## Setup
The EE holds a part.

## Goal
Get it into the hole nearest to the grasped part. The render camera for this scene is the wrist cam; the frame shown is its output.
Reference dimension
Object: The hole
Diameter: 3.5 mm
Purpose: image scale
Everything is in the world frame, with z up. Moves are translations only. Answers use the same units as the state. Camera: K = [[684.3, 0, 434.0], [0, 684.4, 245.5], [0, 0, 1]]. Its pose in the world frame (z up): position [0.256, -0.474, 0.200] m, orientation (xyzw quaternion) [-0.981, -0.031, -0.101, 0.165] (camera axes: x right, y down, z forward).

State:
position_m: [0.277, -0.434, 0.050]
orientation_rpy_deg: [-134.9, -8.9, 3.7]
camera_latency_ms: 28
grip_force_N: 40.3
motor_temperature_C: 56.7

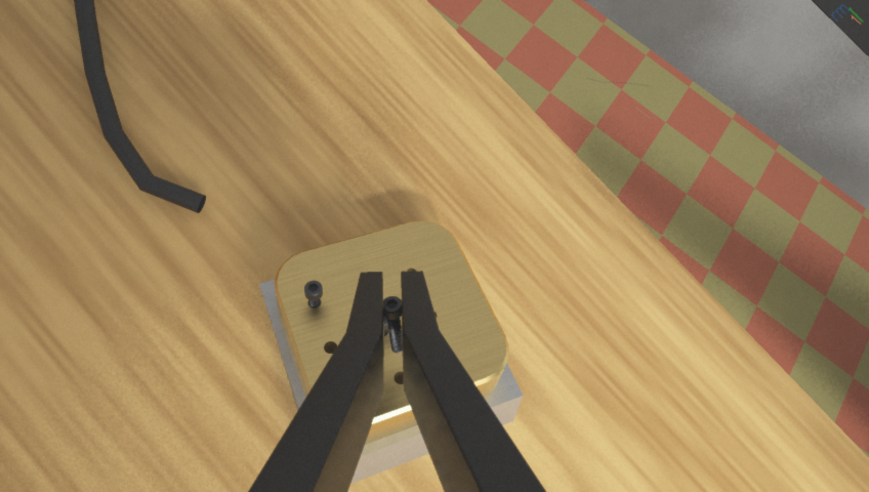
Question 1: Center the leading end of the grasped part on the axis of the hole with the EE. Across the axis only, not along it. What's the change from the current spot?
[0.002, -0.003, 0.001]
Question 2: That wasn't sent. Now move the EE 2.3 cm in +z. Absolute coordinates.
[0.277, -0.434, 0.073]
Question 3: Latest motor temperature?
56.7 C
